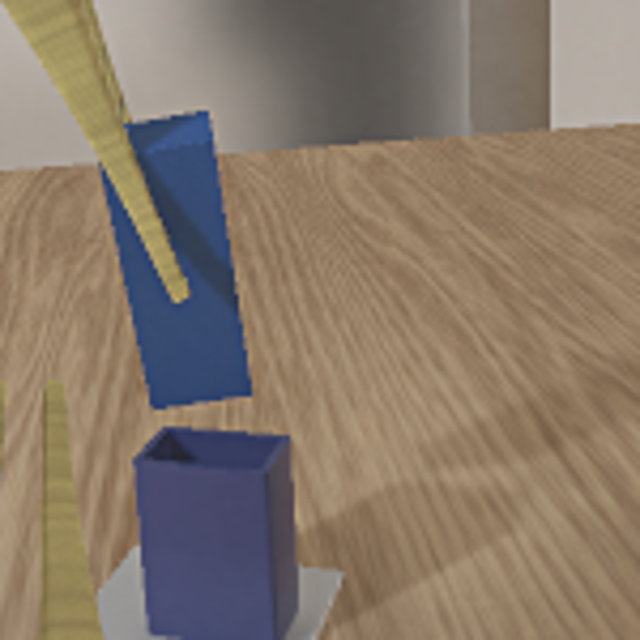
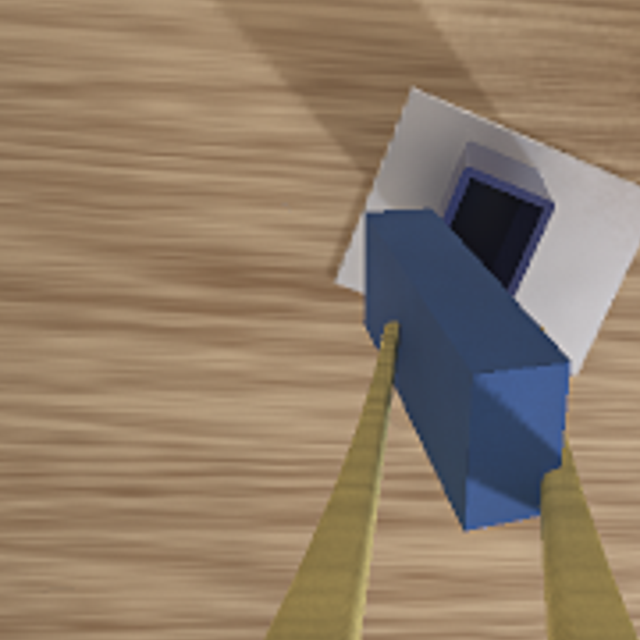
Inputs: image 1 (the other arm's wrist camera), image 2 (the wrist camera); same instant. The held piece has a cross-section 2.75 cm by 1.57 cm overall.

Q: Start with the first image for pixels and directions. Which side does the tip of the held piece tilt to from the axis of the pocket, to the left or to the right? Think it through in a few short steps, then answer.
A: Tip at [200, 385]
50 mm back along its center line: [172, 232]
If it were straight, that would be at [187, 206]
The difference has a component of 16.8 px to the left
At about 3.89 px/mm, that's 16.8 / 3.89 = 4.3 mm
Its tail end leans asin(4.3 / 50) = 5° that way, so its tip points to the right
Answer: Right
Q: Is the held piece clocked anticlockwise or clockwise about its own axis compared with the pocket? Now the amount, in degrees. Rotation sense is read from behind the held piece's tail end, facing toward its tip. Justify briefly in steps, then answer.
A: Across its tip, its midline runs from [150, 392] to [250, 377]
Matched to the pocket, that would run from [153, 380] to [249, 389]
So it's rolled about 21° anticlockwise
Answer: Anticlockwise, 21°
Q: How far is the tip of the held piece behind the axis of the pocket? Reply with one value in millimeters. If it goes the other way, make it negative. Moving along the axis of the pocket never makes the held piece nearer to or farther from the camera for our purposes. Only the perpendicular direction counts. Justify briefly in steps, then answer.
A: The first image: tip at [200, 385], pocket at [212, 448]
The second image: tip at [397, 265], pocket at [482, 250]
Let g be the gap along the axis, d the offset away from the first image's camera, and s the offset to the right in the first image
s ≈ -2.1 mm
In the first image it looks 17.2 mm out along the axis: 0.92 g + 0.4 d = 17.2
In the second image it looks -20.1 mm across the axis (right is positive): -1.0 d + 0.08 s = -20.1
Solving: g = 10.0 mm, d = 19.9 mm
Answer: 19.9
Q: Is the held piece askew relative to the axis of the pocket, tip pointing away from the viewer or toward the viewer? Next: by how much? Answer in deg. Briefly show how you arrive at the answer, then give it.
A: If it were straight, the held piece would be seen about 70° from end-on
It's seen about 51° from end-on
Its tail end leans 70 - 51 = 19° toward the viewer, so its tip points away from the viewer
Answer: Away, 19°
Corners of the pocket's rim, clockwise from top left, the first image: [168, 429], [281, 438], [260, 469], [142, 458]
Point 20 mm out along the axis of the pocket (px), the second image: [483, 273]
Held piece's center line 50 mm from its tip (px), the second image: [461, 363]
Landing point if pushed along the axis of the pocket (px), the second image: [401, 254]
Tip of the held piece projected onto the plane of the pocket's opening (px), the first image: [202, 419]
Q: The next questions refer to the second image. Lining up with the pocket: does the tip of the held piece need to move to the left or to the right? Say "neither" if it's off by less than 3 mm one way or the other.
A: Right
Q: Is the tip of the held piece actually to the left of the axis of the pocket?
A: Yes
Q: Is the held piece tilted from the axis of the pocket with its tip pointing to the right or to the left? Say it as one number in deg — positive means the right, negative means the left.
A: -19
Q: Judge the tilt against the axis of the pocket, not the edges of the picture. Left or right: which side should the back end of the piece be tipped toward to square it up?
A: Left
